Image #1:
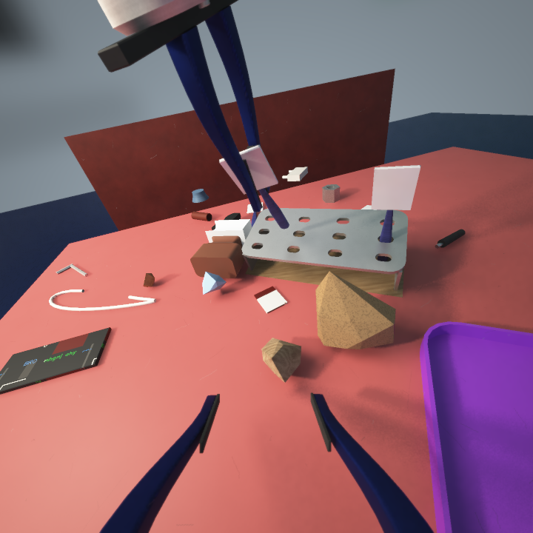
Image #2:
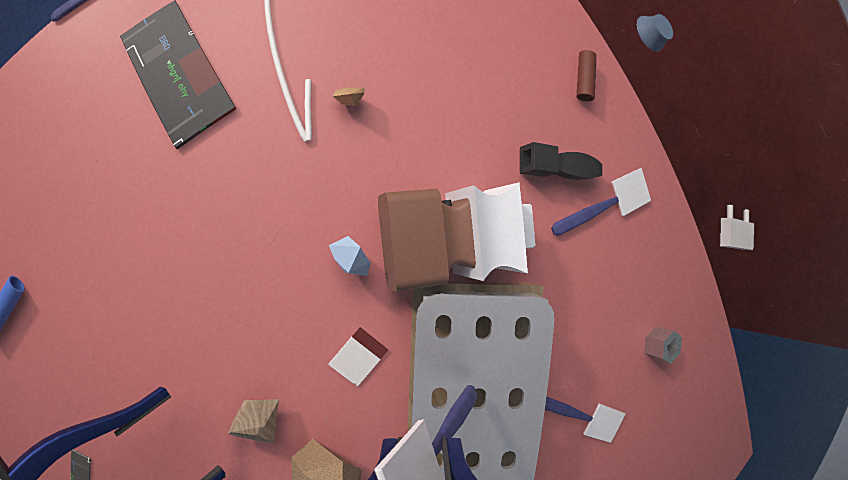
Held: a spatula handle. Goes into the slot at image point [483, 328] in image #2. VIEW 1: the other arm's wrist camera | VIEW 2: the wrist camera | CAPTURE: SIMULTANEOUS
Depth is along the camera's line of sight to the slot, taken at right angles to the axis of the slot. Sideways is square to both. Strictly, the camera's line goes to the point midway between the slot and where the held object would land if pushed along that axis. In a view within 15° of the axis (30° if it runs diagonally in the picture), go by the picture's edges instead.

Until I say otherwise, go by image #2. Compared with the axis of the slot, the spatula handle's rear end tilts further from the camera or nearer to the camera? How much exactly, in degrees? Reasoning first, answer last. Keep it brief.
Leading end at (472, 390)
50 mm back along its center line: (448, 429)
If it were straight, that would be at (486, 431)
The difference has a component of 14.7 px nearer to the camera
At about 1.98 px/mm, that's 14.7 / 1.98 = 7.4 mm
Its rear end leans asin(7.4 / 50) = 9° that way, so its leading end points further from the camera
Answer: 9° nearer
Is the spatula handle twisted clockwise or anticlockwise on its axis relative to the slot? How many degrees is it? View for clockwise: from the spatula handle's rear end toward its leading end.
19° anticlockwise
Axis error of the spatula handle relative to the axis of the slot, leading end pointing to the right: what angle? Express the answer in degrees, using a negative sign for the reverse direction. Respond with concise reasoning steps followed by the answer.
Leading end at (472, 390)
50 mm back along its center line: (448, 429)
If it were straight, that would be at (486, 431)
The difference has a component of 34.3 px to the left
At about 2.29 px/mm, that's 34.3 / 2.29 = 15.0 mm
Its rear end leans asin(15.0 / 50) = 17° that way, so its leading end points to the right
Answer: 17
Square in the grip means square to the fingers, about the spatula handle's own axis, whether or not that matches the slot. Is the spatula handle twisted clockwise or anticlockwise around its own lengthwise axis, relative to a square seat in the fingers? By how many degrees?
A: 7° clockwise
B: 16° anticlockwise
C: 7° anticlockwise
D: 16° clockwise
B
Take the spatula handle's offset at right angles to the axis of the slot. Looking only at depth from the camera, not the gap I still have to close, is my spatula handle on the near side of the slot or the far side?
It's on the far side.
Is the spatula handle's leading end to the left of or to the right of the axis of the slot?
Left
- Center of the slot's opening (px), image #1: (264, 231)
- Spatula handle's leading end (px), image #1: (285, 227)
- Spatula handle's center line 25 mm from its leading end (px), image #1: (278, 216)
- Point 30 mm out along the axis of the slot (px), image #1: (256, 212)
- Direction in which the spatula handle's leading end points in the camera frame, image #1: [0.35, 0.30, 0.89]
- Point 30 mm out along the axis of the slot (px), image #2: (492, 340)
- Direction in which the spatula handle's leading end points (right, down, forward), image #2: [0.33, 0.00, 0.95]
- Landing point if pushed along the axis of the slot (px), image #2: (469, 381)
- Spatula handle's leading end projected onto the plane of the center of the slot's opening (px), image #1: (288, 236)
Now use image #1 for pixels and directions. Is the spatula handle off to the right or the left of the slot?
It's off to the right.
